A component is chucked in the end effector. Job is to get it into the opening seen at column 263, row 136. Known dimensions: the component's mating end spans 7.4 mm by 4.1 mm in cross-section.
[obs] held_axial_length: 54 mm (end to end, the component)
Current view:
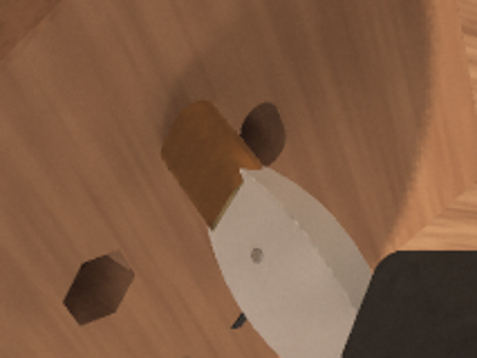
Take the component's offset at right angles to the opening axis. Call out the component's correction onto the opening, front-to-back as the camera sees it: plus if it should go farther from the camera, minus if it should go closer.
+13 mm
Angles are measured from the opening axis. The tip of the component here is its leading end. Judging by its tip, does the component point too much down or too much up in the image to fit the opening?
up
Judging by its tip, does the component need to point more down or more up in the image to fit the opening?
down
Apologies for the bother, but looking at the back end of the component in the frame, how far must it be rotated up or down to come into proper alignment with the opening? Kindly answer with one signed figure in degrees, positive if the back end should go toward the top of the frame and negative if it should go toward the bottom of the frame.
+20°
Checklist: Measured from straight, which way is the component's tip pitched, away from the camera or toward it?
The tip is pitched 4° toward the camera.
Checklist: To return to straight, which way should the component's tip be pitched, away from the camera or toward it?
The tip should be pitched 4° away from the camera.
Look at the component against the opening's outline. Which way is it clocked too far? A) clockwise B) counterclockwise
A
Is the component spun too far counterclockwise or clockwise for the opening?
Clockwise
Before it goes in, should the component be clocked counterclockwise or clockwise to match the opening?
counterclockwise
